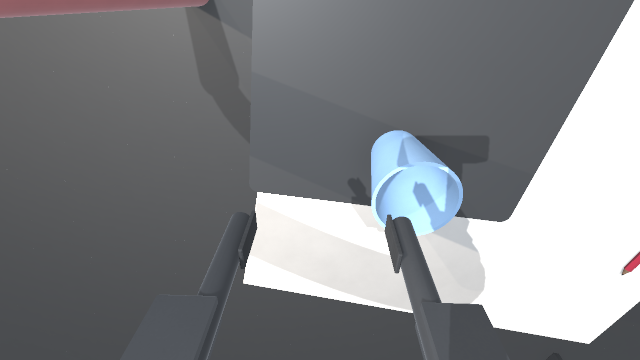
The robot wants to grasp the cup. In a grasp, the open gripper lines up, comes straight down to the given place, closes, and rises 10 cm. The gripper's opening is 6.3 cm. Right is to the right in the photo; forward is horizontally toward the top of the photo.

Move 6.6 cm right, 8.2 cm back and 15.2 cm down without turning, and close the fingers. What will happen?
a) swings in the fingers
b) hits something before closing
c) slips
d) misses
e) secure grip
e

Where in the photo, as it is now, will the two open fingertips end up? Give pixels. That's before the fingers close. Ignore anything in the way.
(356, 192) and (416, 194)

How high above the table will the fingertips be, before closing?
6.8 cm

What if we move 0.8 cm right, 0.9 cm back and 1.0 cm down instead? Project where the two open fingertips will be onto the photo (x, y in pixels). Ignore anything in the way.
(276, 220) and (394, 223)

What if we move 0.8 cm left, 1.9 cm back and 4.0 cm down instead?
(259, 203) and (358, 206)

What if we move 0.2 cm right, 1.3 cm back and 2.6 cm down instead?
(271, 209) and (380, 212)

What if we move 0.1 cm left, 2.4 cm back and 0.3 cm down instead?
(260, 251) and (378, 254)

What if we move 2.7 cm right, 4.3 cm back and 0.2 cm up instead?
(312, 284) and (427, 287)

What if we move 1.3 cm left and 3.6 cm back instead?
(239, 270) and (354, 274)

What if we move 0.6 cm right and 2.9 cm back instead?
(273, 262) and (390, 266)

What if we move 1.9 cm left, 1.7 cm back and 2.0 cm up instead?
(210, 275) and (347, 279)
